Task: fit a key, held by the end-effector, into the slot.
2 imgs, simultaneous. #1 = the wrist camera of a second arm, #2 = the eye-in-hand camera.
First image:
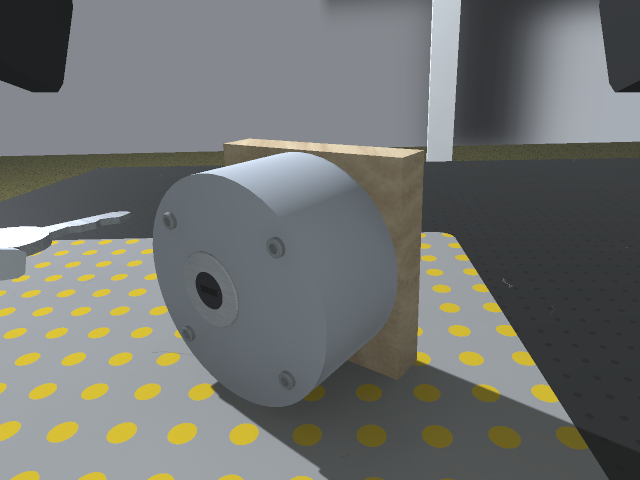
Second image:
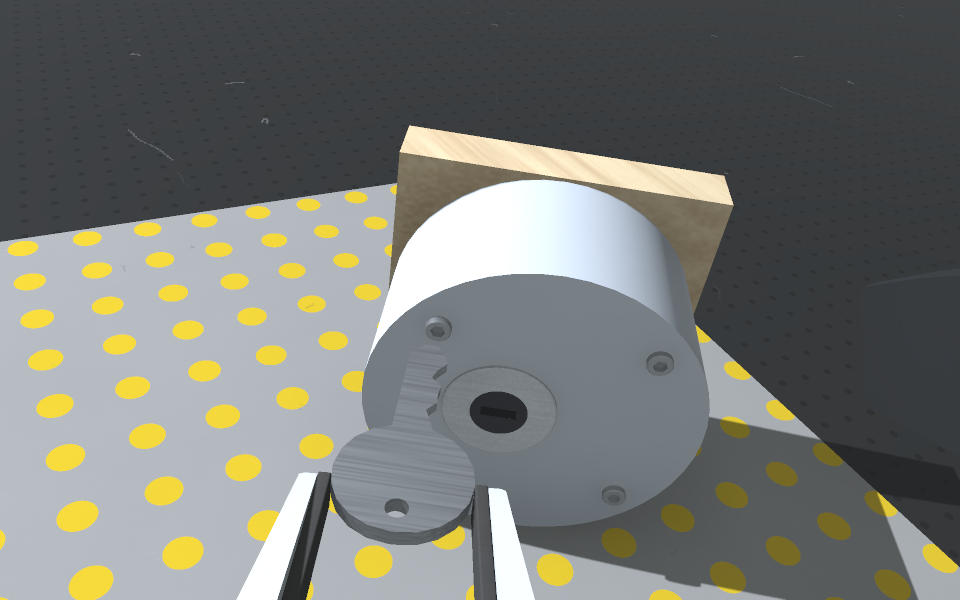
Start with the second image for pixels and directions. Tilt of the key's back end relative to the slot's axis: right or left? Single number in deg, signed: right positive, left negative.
0

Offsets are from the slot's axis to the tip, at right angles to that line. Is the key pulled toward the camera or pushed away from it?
pulled

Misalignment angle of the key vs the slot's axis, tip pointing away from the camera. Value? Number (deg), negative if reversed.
3

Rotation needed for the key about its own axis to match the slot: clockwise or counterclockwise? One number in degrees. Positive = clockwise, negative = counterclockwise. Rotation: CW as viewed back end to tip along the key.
0

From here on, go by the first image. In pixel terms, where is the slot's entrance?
(208,290)

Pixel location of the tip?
(128,214)

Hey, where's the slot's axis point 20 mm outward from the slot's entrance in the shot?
(159,314)

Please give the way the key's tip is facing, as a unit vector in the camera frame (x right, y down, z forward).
[0.61, -0.26, 0.75]

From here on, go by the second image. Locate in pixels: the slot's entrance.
(498,412)

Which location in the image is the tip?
(432,349)

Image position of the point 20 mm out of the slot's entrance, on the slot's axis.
(492,475)

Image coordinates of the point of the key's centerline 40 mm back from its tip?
(400,492)

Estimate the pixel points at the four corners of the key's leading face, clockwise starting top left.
(426,344), (438,346), (437,353), (425,352)

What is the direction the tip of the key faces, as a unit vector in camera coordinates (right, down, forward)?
[0.08, -0.55, 0.83]

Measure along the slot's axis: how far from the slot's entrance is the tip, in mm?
14 mm

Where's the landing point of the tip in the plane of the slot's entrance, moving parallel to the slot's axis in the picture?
(440,308)

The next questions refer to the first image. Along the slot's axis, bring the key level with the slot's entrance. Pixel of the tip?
(165,204)

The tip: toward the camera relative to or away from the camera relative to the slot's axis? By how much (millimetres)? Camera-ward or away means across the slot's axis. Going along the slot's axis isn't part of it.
away, 4 mm

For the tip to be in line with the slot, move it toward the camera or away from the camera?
toward
